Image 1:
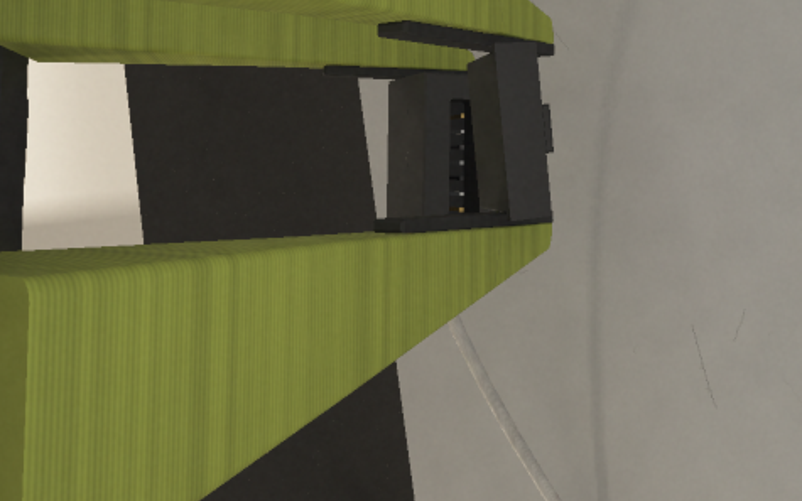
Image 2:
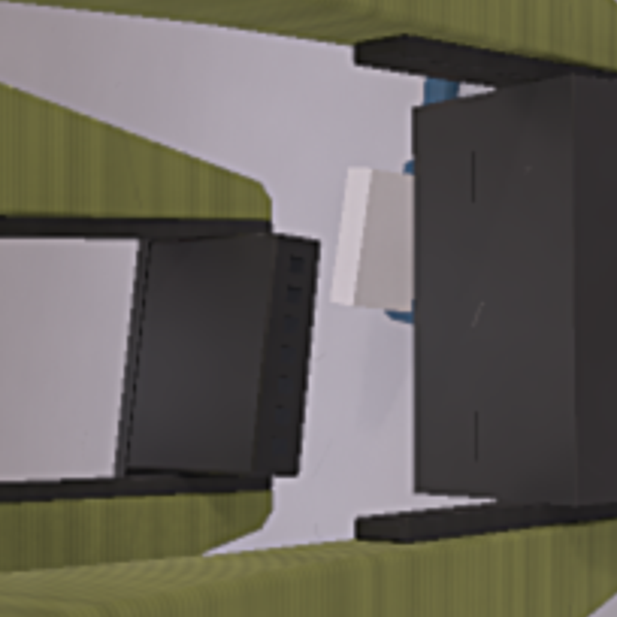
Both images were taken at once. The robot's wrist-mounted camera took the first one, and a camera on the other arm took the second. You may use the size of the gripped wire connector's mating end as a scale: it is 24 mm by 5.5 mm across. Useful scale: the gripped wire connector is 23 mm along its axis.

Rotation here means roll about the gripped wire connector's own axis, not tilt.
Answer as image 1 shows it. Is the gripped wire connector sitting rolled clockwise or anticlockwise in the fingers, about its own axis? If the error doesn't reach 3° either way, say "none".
Anticlockwise

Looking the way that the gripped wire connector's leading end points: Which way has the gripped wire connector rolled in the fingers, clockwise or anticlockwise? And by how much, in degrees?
Anticlockwise, 6°
